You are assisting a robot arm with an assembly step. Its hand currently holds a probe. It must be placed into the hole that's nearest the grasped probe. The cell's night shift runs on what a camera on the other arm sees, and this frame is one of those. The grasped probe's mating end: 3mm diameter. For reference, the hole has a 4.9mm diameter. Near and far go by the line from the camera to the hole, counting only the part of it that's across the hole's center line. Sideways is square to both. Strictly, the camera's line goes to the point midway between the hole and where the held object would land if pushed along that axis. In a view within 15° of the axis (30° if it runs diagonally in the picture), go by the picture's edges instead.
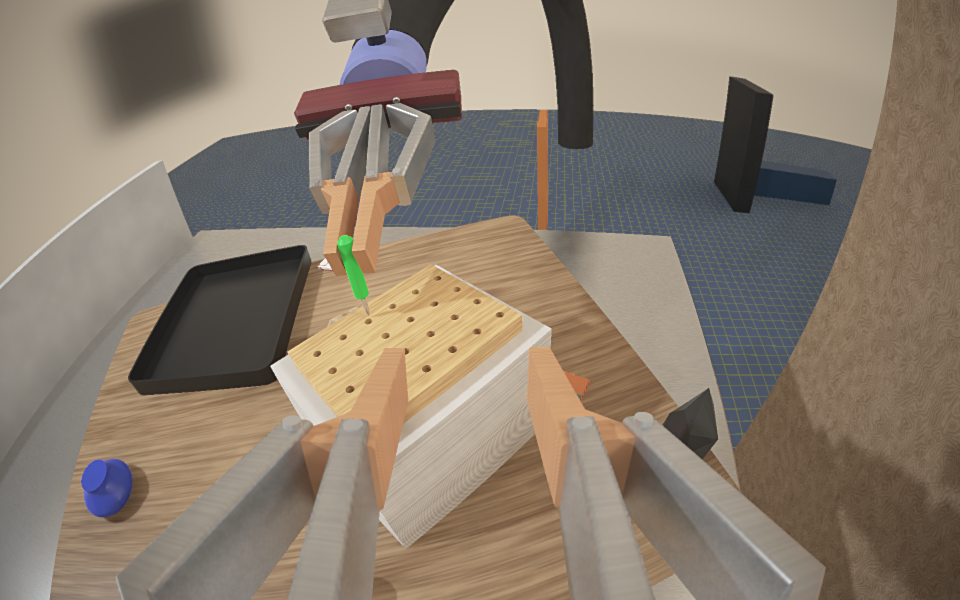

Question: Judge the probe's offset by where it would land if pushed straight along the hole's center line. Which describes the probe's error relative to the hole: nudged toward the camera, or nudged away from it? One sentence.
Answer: It's nudged away from the camera.
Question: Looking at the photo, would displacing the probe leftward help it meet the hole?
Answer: Yes
